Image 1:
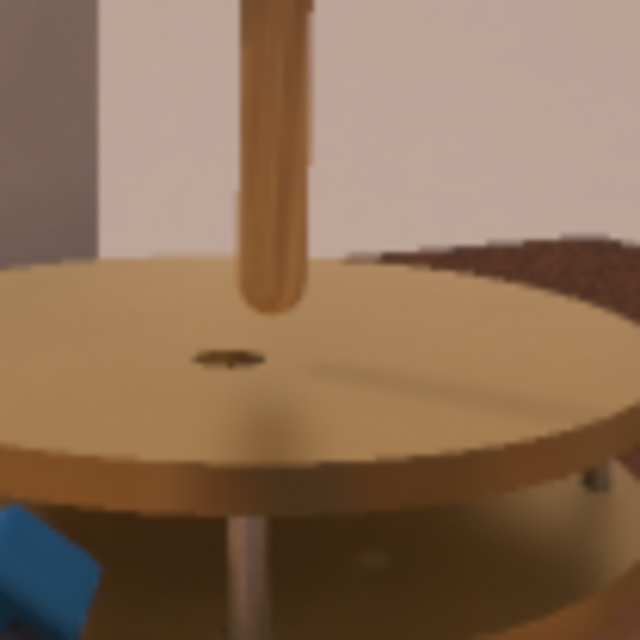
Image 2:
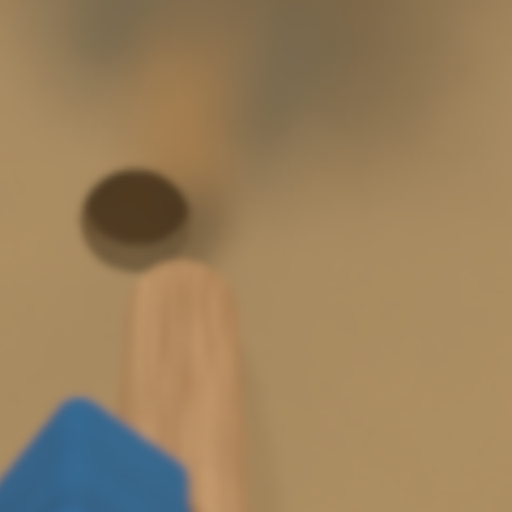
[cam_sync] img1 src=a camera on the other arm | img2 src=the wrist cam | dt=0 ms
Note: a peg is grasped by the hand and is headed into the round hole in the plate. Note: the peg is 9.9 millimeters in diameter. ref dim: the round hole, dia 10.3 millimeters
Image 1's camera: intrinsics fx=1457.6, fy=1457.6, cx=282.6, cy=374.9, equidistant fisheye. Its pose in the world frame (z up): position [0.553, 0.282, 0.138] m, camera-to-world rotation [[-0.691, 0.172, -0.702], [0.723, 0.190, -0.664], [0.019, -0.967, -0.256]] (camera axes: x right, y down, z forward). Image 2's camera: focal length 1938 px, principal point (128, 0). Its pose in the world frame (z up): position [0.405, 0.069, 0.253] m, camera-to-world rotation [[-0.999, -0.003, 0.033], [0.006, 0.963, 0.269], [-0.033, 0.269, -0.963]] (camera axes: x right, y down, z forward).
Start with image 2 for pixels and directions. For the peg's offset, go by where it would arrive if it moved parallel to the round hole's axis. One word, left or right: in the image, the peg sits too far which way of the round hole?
right
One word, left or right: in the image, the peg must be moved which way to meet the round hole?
left
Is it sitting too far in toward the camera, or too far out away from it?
Too far out away from it
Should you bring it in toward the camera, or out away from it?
In toward the camera
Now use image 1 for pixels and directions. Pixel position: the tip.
(271, 314)
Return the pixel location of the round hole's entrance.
(228, 358)
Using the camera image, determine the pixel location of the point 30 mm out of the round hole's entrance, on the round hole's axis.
(231, 151)
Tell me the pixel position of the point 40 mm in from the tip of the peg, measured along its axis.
(276, 33)
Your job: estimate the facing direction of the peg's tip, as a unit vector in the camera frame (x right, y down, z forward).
[-0.02, 0.97, 0.26]
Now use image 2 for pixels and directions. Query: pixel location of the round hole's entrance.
(135, 221)
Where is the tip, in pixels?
(182, 294)
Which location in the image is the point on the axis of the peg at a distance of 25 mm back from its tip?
(179, 429)
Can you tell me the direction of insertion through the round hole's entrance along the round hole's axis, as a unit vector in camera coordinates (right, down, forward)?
[0.03, -0.27, 0.96]
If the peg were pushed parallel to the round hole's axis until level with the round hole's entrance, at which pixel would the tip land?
(182, 264)
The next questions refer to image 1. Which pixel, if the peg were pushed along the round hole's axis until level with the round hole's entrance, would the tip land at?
(270, 359)
